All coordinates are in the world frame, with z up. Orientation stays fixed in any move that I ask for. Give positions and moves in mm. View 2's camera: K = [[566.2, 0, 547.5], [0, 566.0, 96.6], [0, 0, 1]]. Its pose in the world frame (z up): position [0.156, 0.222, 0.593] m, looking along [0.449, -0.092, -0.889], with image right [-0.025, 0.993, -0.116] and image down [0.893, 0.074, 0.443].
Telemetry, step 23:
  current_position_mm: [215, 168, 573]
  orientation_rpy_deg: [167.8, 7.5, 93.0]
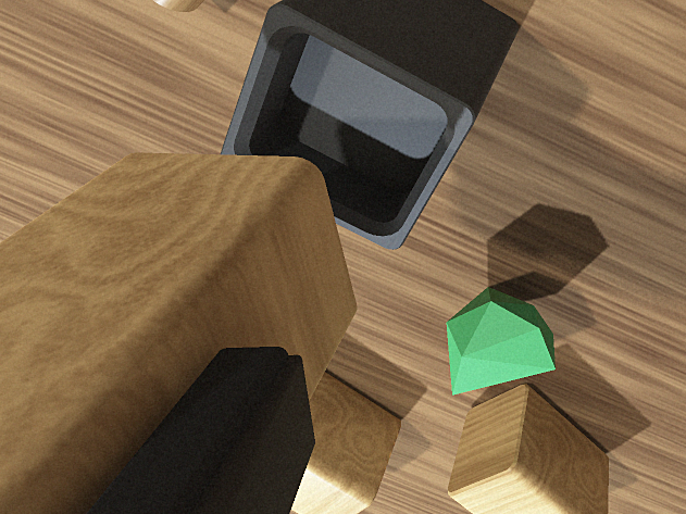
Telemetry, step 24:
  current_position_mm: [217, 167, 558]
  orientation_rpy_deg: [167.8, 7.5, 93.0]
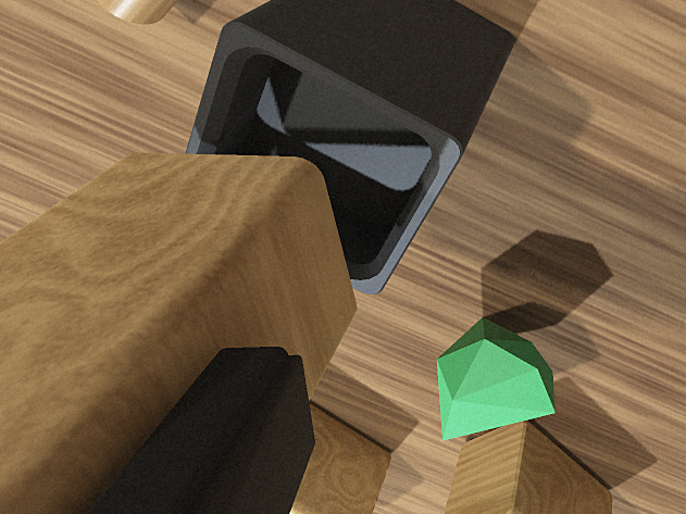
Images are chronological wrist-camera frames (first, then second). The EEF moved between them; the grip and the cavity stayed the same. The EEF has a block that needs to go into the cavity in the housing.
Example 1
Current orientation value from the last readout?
[167.8, 7.5, 93.0]
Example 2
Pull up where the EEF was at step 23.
[215, 168, 573]
